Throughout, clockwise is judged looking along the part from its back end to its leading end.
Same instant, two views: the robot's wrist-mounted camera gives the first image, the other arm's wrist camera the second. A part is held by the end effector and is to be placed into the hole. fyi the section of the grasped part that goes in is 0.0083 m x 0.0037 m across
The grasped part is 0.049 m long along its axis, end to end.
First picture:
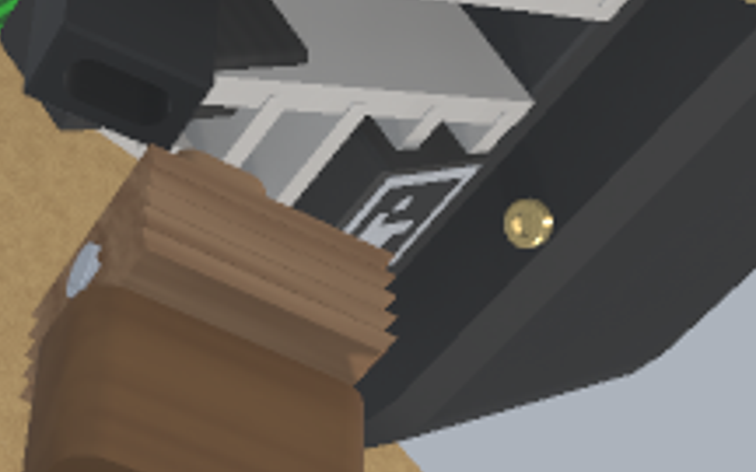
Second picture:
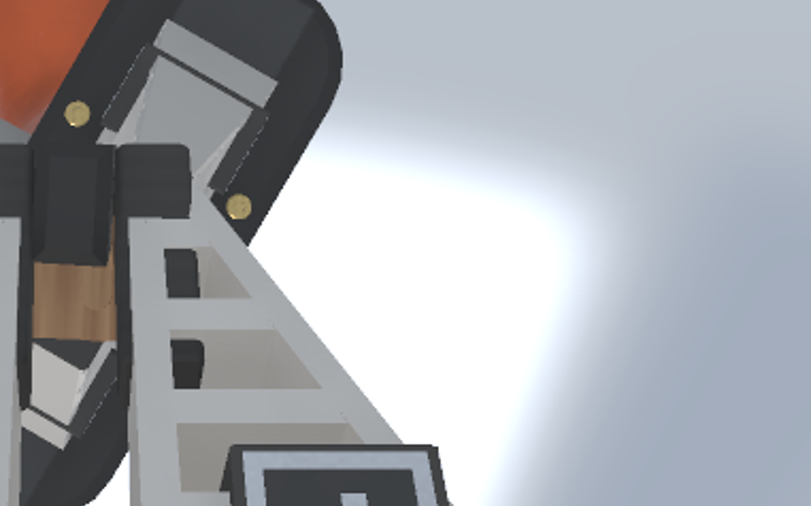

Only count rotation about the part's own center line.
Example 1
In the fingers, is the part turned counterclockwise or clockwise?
clockwise

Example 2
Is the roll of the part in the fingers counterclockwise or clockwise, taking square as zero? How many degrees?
clockwise, 28.0 deg
